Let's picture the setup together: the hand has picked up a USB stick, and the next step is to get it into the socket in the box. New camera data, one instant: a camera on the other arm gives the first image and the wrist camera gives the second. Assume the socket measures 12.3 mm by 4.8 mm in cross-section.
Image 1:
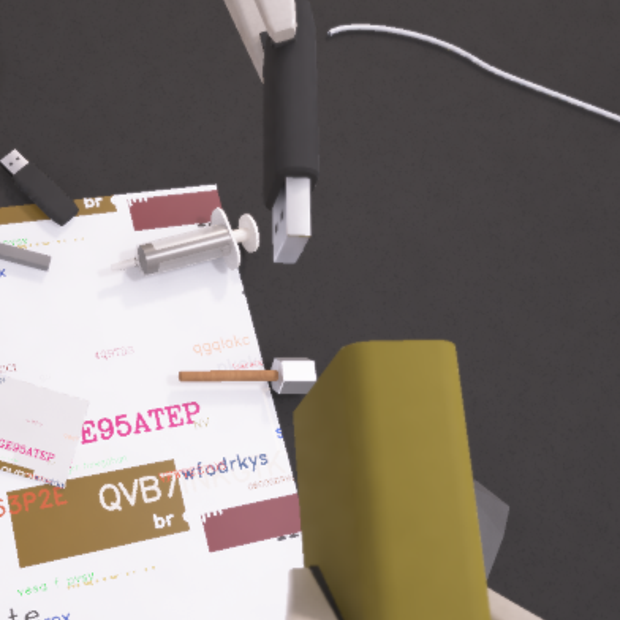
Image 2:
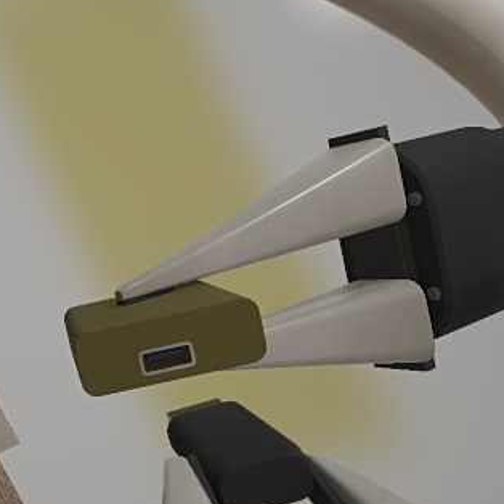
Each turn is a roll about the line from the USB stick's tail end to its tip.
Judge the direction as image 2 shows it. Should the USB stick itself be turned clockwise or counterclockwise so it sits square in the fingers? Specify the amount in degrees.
15 degrees clockwise
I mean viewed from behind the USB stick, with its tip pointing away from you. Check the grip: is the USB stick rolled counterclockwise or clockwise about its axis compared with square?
counterclockwise
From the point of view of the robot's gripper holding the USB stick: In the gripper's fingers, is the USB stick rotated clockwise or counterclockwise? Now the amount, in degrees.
15 degrees counterclockwise
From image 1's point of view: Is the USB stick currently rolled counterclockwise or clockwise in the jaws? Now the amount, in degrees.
15 degrees clockwise
